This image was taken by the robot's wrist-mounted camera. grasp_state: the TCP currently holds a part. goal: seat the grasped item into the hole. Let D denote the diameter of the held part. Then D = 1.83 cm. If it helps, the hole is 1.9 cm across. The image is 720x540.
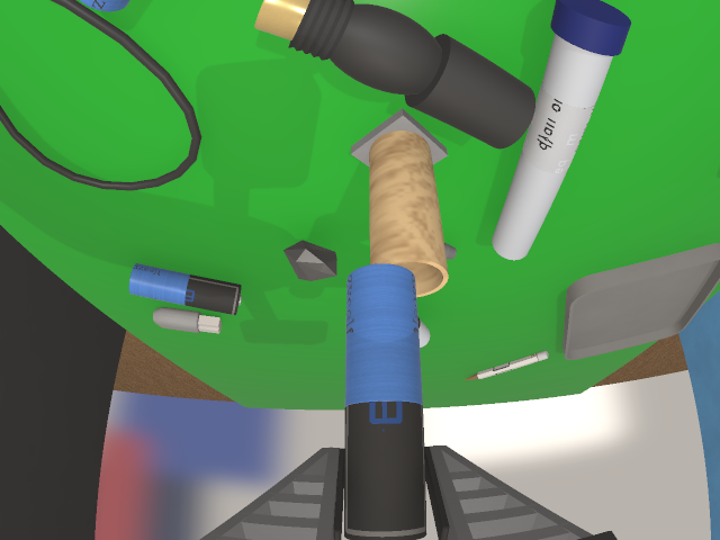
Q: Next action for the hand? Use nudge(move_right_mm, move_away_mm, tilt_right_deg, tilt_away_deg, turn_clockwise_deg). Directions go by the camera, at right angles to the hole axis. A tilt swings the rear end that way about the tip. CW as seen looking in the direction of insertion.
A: nudge(7.7, 3.7, 0, -2, 0)

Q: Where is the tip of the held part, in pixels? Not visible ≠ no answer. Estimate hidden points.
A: (381, 279)

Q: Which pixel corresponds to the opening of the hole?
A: (409, 280)

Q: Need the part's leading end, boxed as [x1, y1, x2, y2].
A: [347, 262, 415, 294]

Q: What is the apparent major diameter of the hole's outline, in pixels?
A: 68 px

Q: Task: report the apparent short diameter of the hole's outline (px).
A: 34 px

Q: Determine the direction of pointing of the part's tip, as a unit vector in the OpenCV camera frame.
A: [0.00, -0.87, 0.49]

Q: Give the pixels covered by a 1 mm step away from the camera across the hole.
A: 1.8

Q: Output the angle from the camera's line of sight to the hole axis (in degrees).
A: 60.6°

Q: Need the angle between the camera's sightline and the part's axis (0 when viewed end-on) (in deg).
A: 62.0°

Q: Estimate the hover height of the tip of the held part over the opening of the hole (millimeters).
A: 2 mm

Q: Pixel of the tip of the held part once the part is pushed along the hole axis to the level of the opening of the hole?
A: (380, 274)

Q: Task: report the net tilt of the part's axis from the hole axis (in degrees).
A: 1.7°
